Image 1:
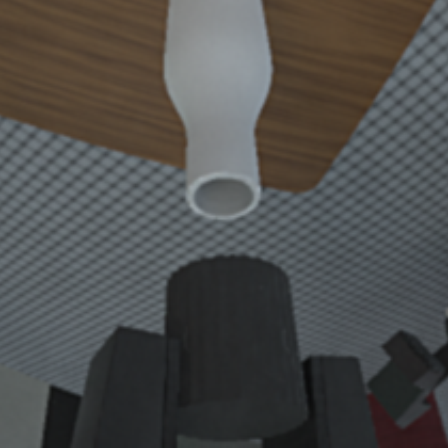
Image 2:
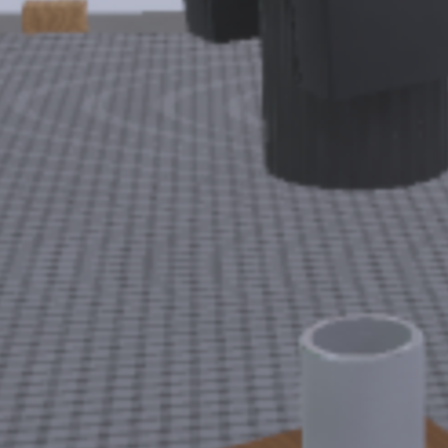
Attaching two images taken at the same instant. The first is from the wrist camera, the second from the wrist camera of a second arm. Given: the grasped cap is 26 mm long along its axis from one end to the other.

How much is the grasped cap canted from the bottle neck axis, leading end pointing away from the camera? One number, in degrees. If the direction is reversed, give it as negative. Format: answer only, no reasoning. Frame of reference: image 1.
0.0
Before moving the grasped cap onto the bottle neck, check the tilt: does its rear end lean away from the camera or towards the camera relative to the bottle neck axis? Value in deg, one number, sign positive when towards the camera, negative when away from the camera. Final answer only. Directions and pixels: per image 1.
0.0
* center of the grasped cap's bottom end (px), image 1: [228, 288]
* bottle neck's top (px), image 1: [223, 197]
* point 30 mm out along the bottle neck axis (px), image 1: [230, 328]
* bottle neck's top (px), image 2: [361, 336]
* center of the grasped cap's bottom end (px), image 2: [359, 164]
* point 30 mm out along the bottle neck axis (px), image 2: [358, 94]
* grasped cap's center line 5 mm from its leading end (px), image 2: [358, 123]
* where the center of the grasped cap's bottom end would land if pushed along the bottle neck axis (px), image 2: [361, 336]
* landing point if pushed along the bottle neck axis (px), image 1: [223, 197]
